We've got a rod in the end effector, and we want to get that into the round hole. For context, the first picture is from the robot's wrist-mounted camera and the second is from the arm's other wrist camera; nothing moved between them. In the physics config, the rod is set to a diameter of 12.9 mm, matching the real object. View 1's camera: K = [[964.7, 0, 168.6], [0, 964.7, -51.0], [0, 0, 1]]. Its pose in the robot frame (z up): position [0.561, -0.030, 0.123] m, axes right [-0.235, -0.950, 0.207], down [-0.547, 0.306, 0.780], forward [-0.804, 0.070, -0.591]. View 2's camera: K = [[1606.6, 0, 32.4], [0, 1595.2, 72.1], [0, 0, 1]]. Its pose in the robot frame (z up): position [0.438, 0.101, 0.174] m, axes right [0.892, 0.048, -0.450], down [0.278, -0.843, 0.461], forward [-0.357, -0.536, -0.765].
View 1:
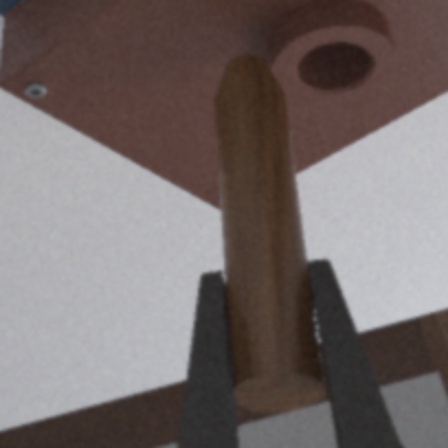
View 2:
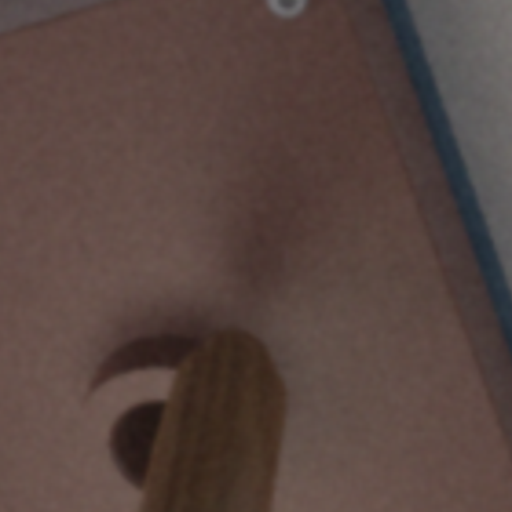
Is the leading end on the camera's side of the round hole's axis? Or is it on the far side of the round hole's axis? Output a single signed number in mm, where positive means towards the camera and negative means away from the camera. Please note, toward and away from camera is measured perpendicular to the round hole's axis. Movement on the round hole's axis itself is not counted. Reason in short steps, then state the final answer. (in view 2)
View 2: leading end at (236, 357), round hole at (170, 451)
View 1: leading end at (246, 68), round hole at (334, 69)
Let g be the gap along the axis, d the offset away from view 2's camera, and s the offset to the right in view 2
s ≈ 4.7 mm
In view 2 it looks -12.3 mm out along the axis: 0.63 g + 0.78 d - 0.01 s = -12.3
In view 1 it looks -15.7 mm across the axis (right is positive): 1.0 d + 0.06 s = -15.7
Solving: g = 0.3 mm, d = -16.0 mm
=> 16.0
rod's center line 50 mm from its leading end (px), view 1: (272, 327)
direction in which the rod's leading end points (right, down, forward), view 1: [-0.02, -0.67, 0.74]
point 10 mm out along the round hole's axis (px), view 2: (155, 504)
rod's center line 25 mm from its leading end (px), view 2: (208, 492)
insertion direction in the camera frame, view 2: [0.25, -0.41, 0.88]
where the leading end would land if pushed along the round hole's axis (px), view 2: (237, 356)
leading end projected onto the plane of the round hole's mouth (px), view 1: (246, 66)
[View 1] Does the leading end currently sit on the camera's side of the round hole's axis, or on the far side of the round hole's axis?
camera's side
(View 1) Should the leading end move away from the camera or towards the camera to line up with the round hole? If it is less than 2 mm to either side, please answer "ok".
away
